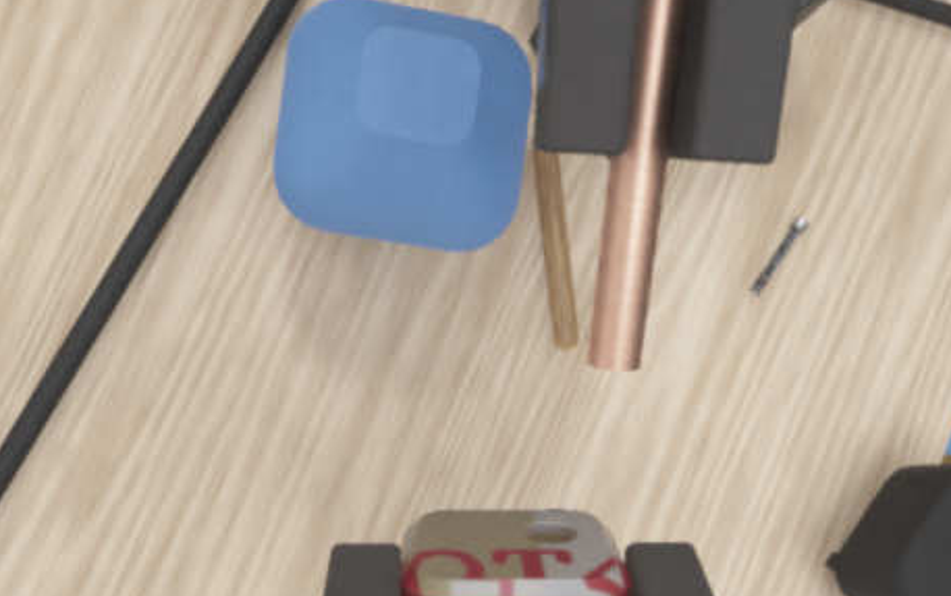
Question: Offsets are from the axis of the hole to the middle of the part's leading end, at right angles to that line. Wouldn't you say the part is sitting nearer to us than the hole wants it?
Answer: No
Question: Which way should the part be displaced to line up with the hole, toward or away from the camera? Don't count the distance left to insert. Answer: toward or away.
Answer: toward
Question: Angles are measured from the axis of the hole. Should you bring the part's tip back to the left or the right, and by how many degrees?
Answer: The right, 4°
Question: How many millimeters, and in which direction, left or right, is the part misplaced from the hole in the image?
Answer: 6 mm, right
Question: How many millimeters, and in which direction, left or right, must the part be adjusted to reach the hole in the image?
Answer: 6 mm, left
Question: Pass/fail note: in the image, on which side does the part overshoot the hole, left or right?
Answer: Right
